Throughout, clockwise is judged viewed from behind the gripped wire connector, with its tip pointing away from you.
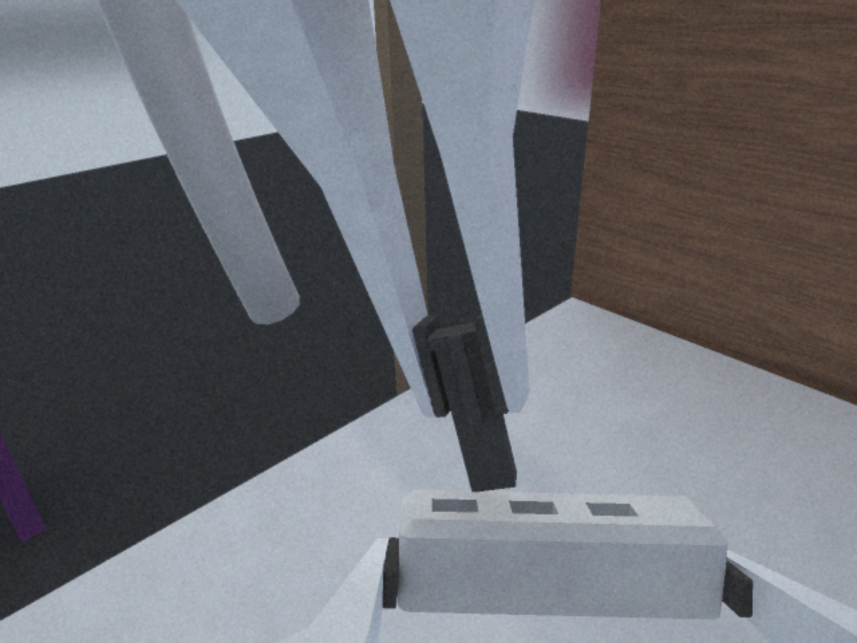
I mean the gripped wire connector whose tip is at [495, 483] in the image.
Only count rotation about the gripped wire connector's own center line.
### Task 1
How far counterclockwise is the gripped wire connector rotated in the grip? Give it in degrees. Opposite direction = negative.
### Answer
13
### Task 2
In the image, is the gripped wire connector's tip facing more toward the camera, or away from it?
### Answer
Away
